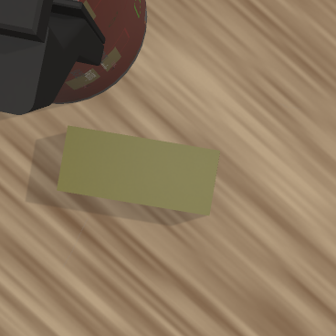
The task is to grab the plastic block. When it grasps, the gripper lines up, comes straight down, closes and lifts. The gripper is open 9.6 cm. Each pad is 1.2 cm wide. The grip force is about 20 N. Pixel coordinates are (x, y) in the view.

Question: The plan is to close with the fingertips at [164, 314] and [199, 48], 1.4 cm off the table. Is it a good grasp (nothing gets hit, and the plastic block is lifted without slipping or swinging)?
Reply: Yes.
